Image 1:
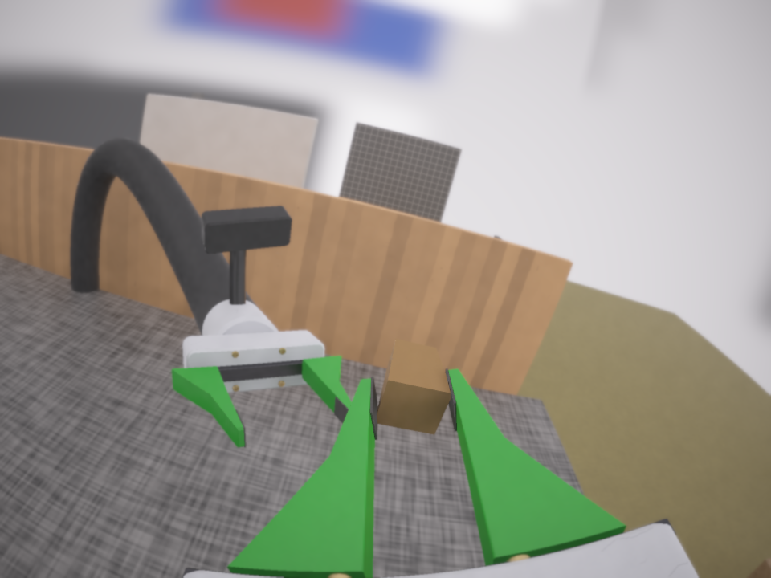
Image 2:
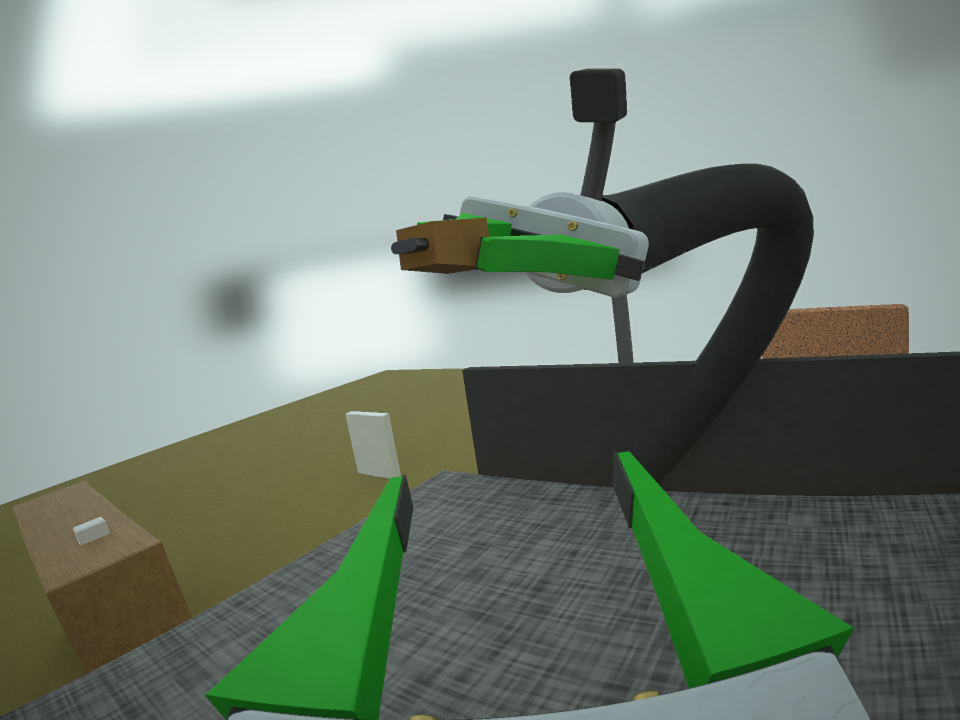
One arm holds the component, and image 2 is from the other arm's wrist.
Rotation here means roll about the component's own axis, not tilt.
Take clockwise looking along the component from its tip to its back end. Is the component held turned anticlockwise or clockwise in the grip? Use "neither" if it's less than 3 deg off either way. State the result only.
Anticlockwise
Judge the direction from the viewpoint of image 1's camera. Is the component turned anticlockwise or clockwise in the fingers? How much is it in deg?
21 deg clockwise
